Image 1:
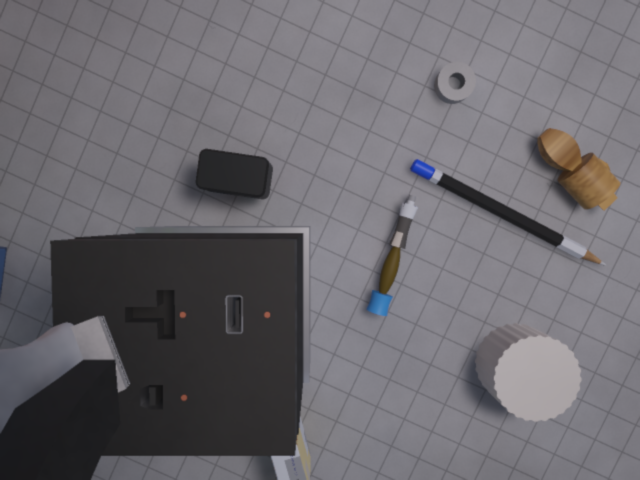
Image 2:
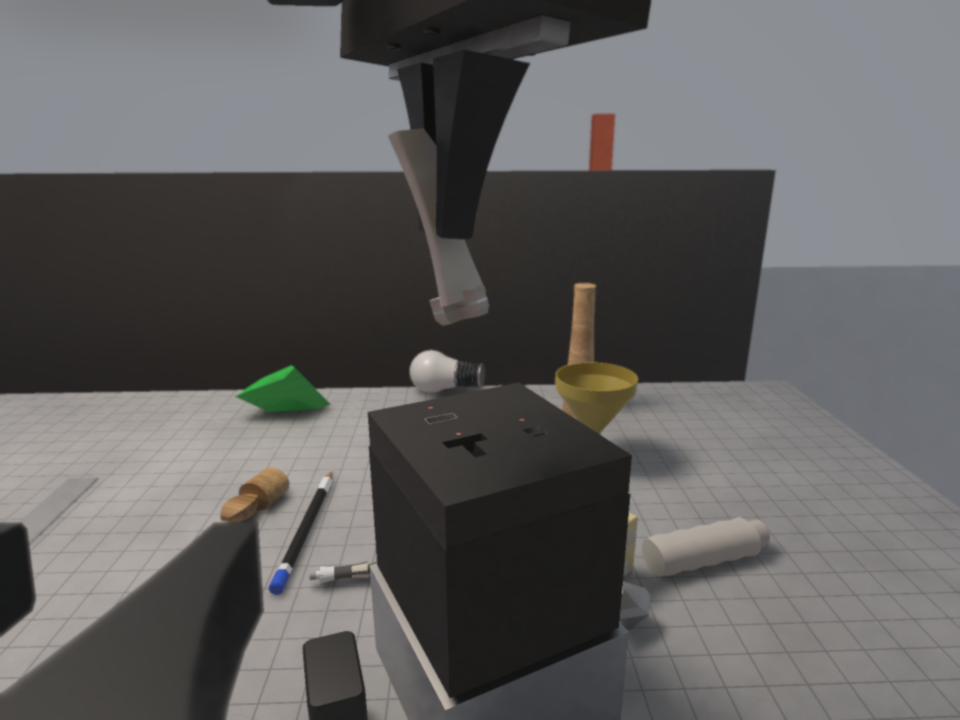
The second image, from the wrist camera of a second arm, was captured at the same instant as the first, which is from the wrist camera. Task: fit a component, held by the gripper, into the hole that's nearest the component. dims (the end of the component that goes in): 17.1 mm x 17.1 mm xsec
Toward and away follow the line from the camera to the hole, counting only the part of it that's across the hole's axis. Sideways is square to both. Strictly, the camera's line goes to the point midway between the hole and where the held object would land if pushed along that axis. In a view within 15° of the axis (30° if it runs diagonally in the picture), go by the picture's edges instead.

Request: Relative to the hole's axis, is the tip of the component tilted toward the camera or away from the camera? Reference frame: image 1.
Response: Away
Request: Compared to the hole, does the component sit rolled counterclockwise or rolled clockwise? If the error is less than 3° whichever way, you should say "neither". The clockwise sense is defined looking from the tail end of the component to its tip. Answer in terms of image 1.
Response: Counterclockwise
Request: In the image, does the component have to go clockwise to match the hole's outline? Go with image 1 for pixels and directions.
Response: Yes.
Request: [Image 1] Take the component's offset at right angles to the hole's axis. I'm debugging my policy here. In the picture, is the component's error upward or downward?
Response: Downward
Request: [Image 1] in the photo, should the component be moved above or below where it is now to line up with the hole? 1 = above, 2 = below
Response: 1
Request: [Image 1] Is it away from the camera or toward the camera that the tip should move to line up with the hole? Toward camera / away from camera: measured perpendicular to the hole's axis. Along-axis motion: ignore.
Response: Away
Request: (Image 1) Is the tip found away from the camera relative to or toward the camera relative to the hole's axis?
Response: Toward
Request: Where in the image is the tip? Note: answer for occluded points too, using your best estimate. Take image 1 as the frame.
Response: [81, 363]
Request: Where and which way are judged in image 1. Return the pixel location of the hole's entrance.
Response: [149, 314]
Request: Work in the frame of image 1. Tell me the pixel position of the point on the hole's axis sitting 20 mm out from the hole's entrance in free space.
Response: [125, 328]
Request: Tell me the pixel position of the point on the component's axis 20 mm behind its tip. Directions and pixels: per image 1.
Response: [57, 376]
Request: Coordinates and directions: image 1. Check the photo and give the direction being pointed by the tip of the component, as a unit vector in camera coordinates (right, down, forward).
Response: [-0.27, 0.13, 0.95]
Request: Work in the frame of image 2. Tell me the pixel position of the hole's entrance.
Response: [471, 446]
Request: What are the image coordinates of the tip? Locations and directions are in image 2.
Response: [469, 317]
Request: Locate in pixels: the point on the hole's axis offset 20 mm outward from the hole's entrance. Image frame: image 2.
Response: [470, 398]
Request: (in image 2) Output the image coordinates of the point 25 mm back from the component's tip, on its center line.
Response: [449, 249]
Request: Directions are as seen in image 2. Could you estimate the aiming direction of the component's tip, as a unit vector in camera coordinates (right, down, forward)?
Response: [0.29, 0.94, 0.17]
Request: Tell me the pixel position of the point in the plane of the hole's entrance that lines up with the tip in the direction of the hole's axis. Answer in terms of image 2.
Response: [471, 443]
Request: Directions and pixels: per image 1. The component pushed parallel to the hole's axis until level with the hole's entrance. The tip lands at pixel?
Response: [157, 317]
